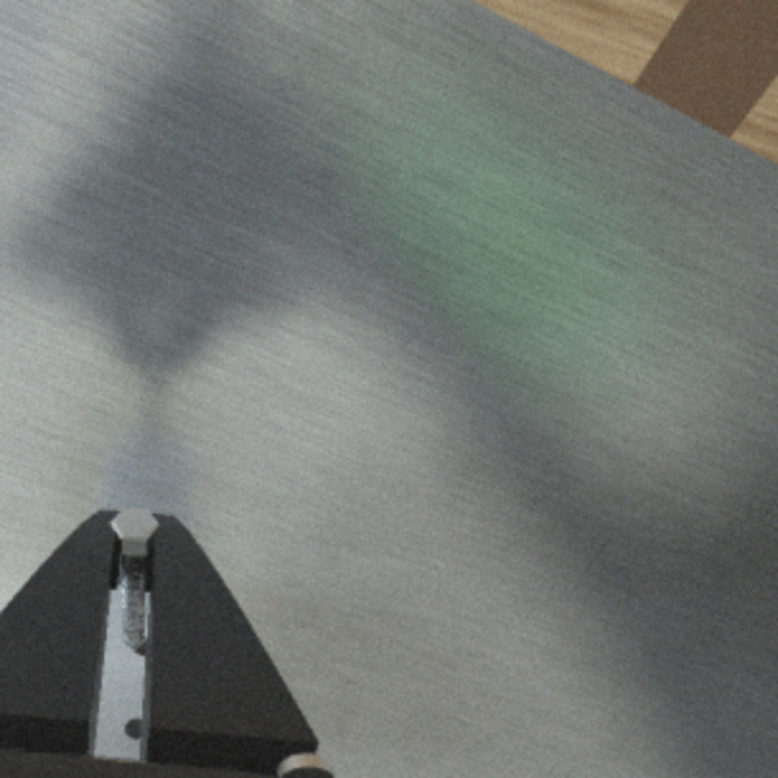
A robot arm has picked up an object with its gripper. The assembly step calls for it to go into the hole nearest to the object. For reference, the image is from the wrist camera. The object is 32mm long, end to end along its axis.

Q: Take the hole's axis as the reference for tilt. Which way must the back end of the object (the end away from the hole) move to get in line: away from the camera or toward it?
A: Away from the camera
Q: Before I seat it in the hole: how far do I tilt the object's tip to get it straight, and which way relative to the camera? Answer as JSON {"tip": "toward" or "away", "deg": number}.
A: {"tip": "toward", "deg": 9}
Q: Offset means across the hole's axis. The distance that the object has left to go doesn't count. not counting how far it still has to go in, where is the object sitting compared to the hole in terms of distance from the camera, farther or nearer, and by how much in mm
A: nearer, 5 mm
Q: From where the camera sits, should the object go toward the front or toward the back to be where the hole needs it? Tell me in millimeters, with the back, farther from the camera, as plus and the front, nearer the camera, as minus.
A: +5 mm
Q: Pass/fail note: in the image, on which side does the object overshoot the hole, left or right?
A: Left
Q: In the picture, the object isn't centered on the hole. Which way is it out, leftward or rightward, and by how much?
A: Leftward, 2 mm
